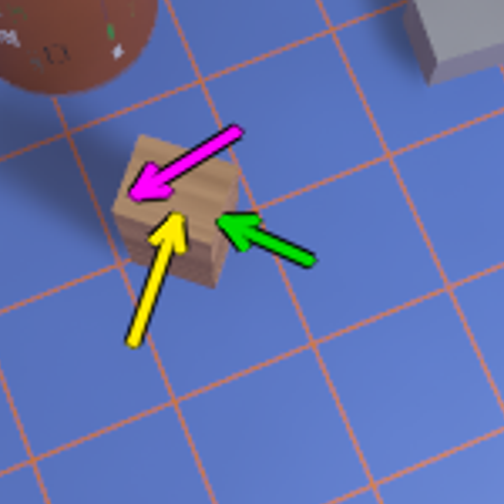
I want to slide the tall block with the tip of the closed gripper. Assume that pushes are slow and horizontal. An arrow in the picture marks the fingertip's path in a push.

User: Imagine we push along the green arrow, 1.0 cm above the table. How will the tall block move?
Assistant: It slides, and turns counterclockwise by about 35° (seen from above).

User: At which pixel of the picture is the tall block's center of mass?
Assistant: [180, 217]

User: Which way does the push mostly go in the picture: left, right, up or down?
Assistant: left

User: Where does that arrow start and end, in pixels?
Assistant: From [309, 260] to [224, 221]
